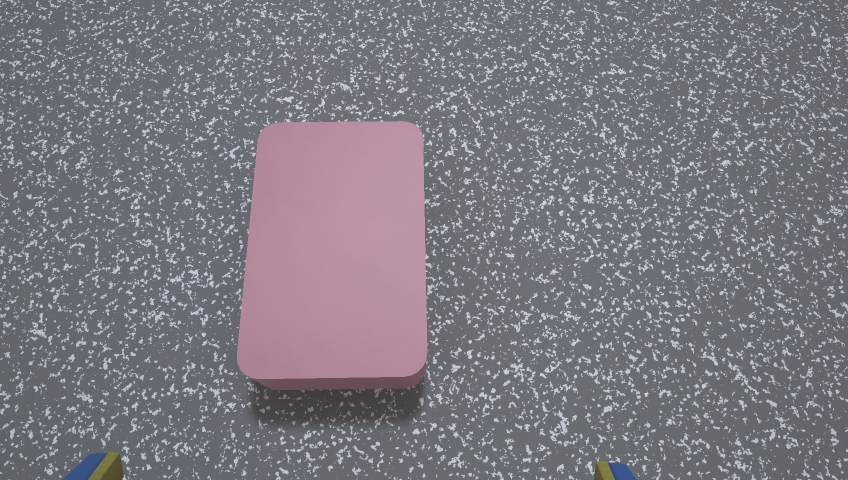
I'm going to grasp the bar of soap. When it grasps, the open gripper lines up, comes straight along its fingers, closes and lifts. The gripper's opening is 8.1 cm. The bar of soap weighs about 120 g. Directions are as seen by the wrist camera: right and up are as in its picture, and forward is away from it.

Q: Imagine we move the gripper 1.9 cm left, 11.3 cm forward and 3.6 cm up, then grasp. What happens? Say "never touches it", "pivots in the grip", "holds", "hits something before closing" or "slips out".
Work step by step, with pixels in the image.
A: Open fingertips: [228, 247] and [451, 252]
Their height above the table: 1.2 cm
Way in: clear.
The fingers overlap it by 2.2 cm from their tips.
Width at the pads: 5.9 cm
Once gripped, the pads press on it head-on.
Weight: about 120 g
Center of mass: [341, 252]
The pads can hold that.
Answer: holds
